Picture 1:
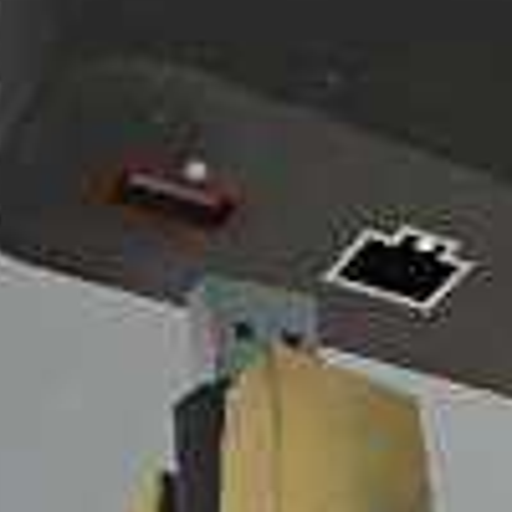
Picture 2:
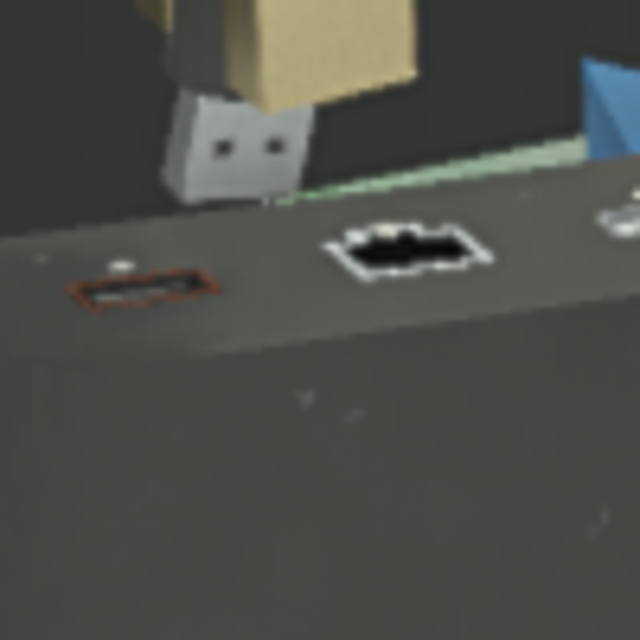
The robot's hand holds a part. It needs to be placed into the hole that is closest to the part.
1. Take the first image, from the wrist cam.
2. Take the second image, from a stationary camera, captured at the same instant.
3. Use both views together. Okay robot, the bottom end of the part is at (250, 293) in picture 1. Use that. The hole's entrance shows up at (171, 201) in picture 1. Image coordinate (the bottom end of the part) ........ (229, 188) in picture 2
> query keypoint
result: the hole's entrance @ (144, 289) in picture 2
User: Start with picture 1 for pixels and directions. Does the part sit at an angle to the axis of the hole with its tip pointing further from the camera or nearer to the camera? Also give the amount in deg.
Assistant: nearer, 10°
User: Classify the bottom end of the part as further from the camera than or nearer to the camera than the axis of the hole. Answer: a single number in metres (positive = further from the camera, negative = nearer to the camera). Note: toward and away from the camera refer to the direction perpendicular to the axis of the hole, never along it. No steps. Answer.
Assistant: 0.0044
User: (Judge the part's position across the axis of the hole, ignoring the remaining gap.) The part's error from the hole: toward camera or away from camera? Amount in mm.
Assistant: Away from camera, 4.4 mm.
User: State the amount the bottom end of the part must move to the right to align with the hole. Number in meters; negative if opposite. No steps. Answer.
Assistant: -0.0070
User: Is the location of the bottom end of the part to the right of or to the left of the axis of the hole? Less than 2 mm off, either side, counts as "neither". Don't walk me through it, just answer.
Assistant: right
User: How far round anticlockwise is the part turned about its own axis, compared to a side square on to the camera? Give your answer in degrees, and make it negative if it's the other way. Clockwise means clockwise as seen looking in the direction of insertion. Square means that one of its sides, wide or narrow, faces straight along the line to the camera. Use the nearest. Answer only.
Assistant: -33
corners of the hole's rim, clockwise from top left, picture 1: (126, 168), (237, 203), (214, 232), (105, 199)
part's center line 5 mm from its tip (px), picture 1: (255, 339)
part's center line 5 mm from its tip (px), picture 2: (238, 141)
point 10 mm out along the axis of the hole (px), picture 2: (147, 189)
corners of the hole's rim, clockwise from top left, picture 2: (72, 288), (194, 271), (215, 290), (92, 307)
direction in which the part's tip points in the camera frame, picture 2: [-0.14, 0.83, 0.54]
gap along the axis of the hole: 0.0091 m
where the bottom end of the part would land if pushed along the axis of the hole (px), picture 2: (225, 278)
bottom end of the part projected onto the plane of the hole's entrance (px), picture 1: (243, 224)
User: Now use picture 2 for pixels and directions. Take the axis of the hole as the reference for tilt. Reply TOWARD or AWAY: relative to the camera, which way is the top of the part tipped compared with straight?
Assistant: TOWARD
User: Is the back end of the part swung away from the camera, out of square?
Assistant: No
